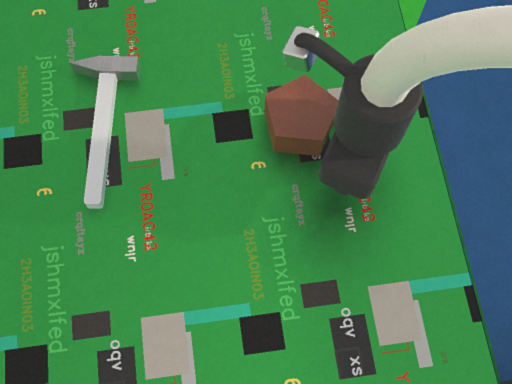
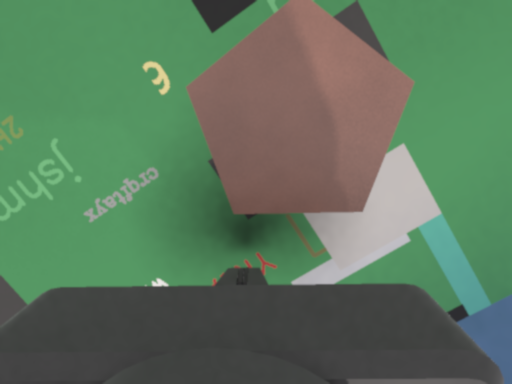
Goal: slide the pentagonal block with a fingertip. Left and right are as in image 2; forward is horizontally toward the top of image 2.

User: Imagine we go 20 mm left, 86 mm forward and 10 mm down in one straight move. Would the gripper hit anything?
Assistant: Yes.
